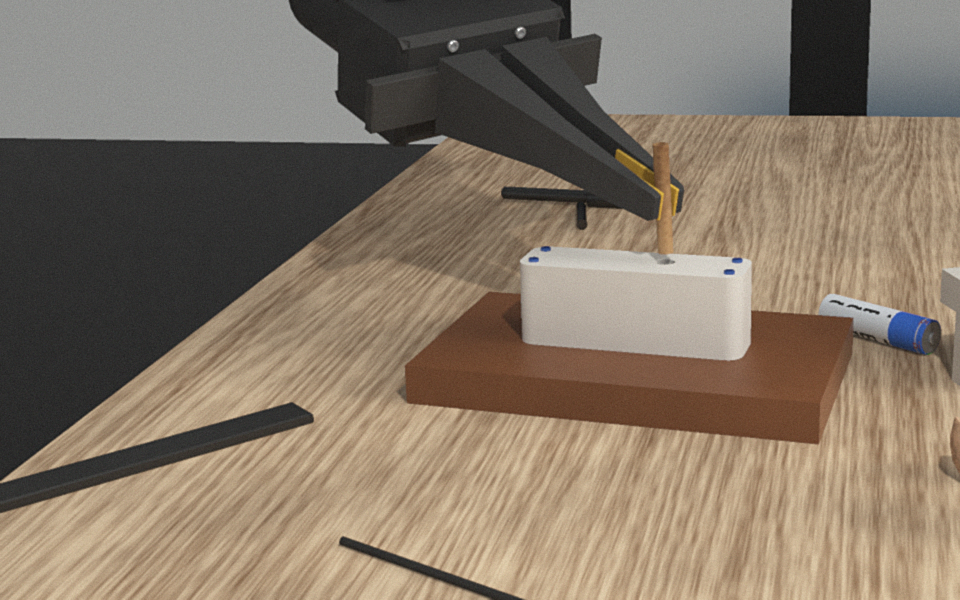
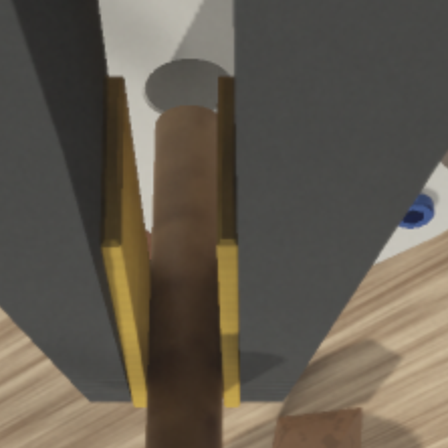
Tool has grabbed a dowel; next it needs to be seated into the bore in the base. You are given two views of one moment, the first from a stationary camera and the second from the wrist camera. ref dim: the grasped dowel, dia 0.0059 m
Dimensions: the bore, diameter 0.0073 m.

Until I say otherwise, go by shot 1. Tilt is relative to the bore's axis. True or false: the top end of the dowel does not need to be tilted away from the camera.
False

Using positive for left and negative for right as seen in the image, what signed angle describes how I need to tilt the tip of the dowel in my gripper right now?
2.3°

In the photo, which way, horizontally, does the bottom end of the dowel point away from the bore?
Right
